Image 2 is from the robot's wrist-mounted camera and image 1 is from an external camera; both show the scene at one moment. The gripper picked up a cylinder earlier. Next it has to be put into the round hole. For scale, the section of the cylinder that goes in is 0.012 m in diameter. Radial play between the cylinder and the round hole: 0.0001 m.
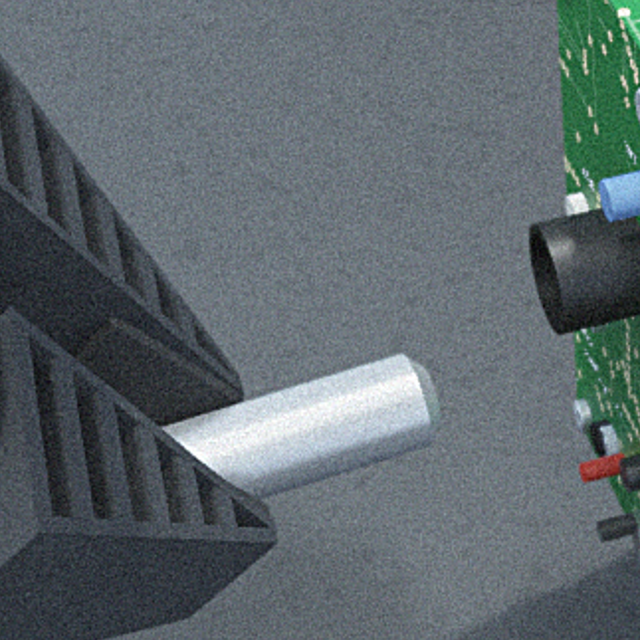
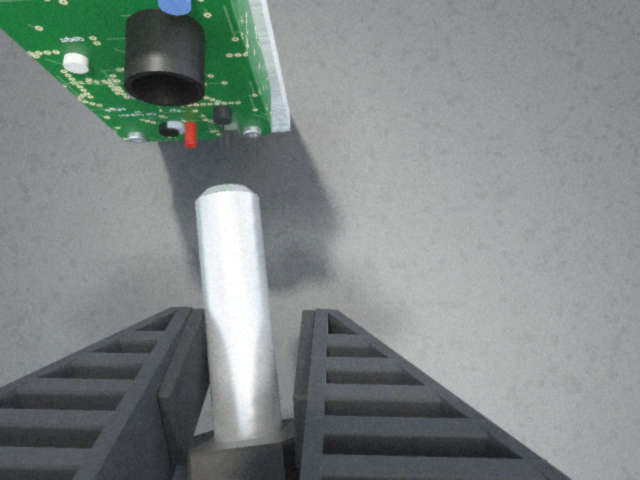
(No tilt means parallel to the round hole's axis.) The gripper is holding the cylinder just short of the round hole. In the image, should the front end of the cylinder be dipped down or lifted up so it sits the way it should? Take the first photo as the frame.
down
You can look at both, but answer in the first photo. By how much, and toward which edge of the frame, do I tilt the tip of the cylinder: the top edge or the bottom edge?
3° toward the bottom edge
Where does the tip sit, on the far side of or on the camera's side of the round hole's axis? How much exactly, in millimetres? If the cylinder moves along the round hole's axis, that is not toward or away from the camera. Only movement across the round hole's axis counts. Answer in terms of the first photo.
4 mm to the camera's side
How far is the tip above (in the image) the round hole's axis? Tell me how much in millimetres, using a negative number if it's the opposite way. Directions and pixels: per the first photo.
-11
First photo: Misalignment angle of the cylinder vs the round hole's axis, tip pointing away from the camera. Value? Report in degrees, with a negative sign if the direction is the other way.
3
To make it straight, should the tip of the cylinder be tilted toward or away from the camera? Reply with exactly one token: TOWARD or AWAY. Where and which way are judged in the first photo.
TOWARD
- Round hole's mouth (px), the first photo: (545, 279)
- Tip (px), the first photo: (429, 395)
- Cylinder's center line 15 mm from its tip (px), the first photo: (315, 431)
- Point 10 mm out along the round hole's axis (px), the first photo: (470, 298)
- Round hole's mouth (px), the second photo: (165, 90)
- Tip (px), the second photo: (226, 190)
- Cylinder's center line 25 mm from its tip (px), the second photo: (238, 322)
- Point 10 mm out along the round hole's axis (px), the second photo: (164, 140)
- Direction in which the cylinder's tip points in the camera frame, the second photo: [-0.12, -0.98, 0.18]
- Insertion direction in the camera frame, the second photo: [-0.04, -0.98, 0.18]
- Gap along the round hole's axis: 19 mm
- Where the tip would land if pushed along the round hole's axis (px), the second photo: (225, 98)
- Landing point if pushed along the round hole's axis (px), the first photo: (573, 359)
